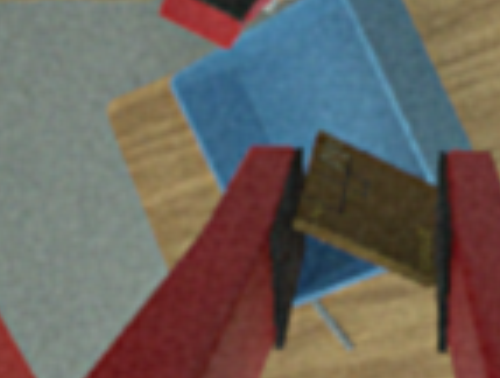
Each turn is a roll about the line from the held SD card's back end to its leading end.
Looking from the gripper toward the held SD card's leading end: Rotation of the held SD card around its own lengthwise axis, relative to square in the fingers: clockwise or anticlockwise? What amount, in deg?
Clockwise, 27°

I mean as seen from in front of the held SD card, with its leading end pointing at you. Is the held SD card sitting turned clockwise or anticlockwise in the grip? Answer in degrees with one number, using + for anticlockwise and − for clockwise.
27

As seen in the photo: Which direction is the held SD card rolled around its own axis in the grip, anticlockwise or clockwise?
Clockwise
